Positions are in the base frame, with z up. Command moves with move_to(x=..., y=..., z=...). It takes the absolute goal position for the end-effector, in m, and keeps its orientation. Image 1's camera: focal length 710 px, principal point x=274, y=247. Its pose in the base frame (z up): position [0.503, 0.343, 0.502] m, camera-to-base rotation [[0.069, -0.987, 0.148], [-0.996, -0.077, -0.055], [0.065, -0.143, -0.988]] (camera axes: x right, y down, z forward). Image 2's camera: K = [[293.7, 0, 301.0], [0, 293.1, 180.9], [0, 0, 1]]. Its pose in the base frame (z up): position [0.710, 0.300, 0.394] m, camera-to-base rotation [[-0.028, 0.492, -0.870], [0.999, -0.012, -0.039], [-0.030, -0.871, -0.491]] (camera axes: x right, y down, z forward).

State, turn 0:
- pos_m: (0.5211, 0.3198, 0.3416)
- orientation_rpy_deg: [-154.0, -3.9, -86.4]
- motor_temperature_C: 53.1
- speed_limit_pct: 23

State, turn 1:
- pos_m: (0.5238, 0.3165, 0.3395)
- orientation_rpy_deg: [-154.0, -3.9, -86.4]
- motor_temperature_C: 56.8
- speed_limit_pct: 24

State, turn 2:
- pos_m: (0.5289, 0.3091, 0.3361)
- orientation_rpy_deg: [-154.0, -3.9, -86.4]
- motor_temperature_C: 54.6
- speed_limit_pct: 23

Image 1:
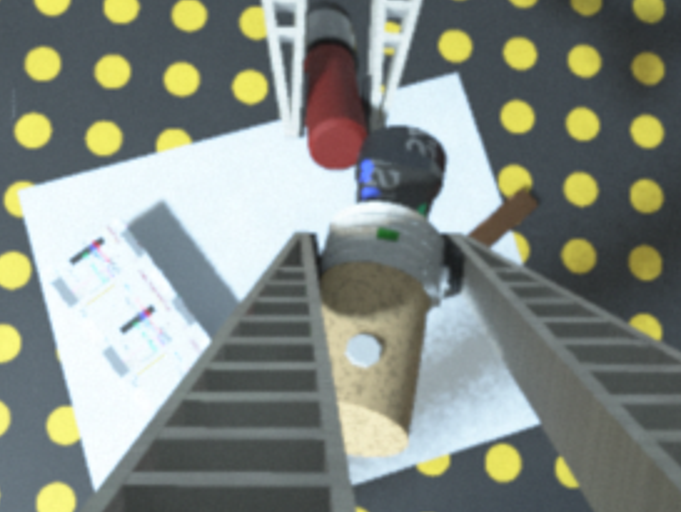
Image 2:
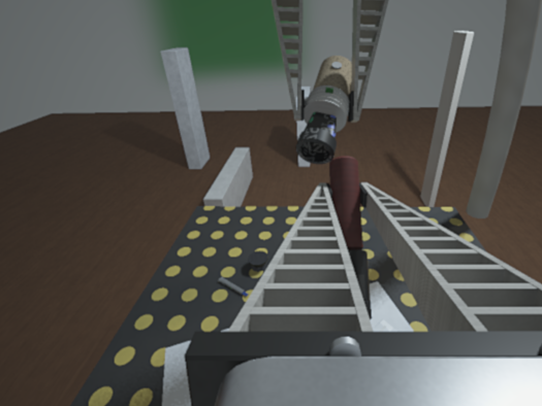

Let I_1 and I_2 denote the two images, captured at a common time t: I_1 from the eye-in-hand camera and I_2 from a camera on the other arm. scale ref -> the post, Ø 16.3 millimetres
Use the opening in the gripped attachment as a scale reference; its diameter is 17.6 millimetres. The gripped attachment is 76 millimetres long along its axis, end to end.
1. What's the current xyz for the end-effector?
(0.5289, 0.3091, 0.3361)
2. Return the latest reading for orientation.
[-154.0, -3.9, -86.4]
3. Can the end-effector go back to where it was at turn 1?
move_to(x=0.5238, y=0.3165, z=0.3395)
